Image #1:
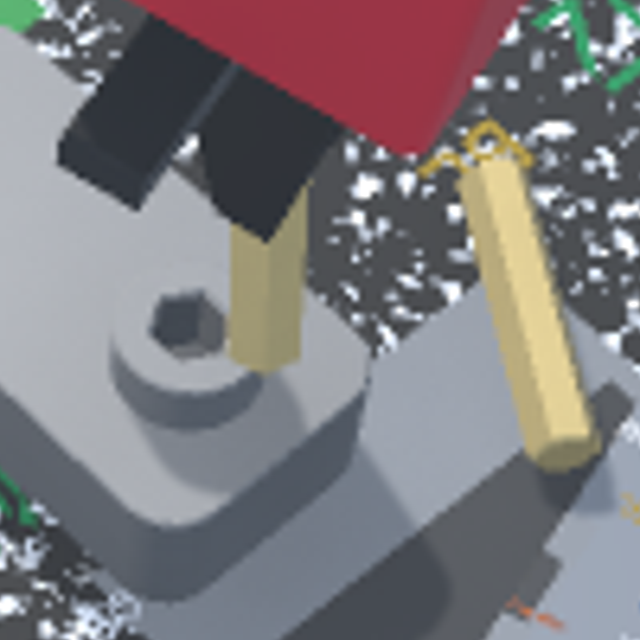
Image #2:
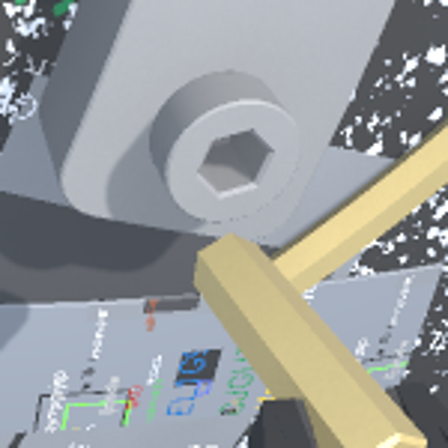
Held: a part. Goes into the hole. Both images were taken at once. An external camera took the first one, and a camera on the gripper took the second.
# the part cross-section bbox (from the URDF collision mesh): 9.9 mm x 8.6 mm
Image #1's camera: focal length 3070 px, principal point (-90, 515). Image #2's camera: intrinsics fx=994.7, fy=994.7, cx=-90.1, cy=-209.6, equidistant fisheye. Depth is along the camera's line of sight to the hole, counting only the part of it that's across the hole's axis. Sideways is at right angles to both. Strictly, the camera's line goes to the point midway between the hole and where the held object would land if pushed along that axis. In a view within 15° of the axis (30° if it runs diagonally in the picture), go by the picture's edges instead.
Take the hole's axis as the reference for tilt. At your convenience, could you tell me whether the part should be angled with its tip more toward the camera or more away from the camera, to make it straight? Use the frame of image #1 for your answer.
Away

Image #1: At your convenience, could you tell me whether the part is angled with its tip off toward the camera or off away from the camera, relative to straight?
Toward

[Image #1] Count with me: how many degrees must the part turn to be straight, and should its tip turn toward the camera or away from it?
7 degrees, away from the camera.

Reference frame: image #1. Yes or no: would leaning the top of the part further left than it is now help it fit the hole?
no

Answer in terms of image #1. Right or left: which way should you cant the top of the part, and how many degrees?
Right, 4 degrees

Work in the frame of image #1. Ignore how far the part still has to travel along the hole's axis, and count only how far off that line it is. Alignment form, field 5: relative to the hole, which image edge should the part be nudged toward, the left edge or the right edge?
Left edge

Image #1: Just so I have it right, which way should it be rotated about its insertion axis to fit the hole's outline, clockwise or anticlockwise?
Clockwise

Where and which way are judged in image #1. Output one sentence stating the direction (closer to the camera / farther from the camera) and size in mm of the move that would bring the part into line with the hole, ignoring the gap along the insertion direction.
Move it 6.4 mm farther from the camera.
